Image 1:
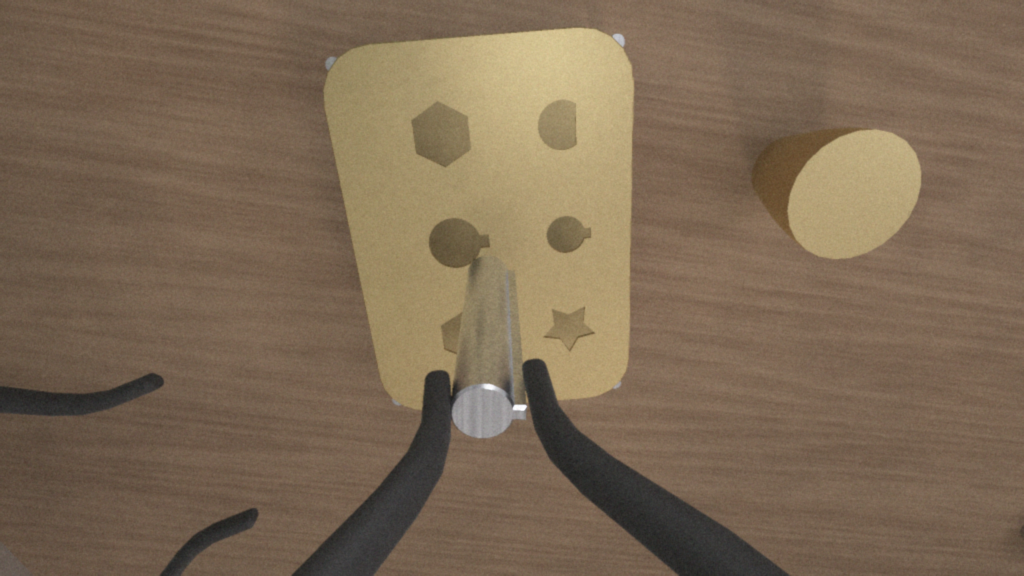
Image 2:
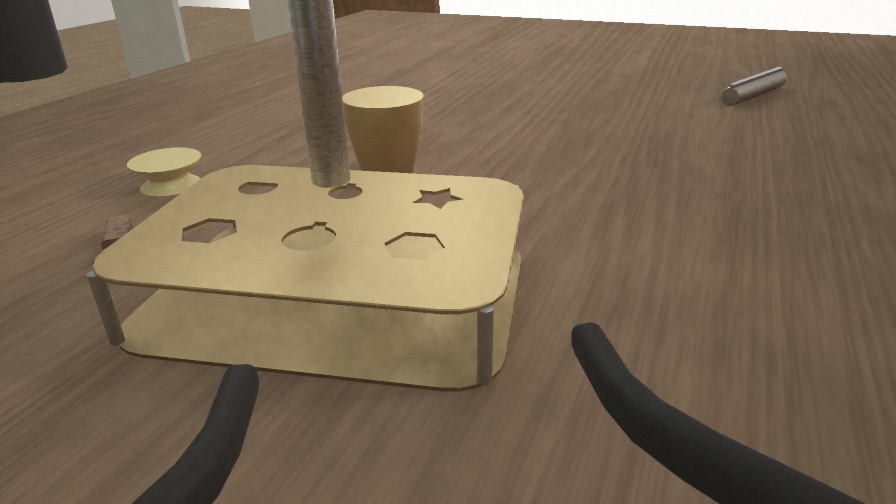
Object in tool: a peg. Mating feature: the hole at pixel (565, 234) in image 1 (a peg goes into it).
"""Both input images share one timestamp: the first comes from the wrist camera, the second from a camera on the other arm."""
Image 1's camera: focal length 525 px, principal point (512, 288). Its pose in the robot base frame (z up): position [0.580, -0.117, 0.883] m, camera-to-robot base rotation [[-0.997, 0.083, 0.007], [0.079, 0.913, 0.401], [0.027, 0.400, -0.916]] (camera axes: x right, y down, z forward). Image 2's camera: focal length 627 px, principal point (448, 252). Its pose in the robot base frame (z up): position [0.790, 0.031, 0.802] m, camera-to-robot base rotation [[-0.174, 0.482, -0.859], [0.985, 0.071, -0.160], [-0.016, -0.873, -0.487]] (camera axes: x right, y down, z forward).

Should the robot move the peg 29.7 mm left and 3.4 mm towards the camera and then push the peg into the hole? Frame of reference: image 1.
No. That move goes the wrong way. Roll the peg 7° counterclockwise, as seen from its tail end. Move the peg 29.7 mm right and 3.4 mm towards the camera. Then slide it straight in.
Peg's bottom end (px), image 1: (488, 273)
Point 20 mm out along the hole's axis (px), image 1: (573, 253)
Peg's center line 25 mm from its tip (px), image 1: (486, 304)
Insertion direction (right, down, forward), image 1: [-0.03, -0.40, 0.92]
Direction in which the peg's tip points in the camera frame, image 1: [-0.03, -0.40, 0.92]
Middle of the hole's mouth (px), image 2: (345, 192)
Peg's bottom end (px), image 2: (331, 181)
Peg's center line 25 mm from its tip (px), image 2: (323, 113)
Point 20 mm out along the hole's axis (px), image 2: (340, 146)
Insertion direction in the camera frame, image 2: [0.02, 0.87, 0.49]
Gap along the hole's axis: 17.4 mm
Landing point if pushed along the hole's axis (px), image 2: (336, 223)
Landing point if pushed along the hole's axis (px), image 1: (488, 256)
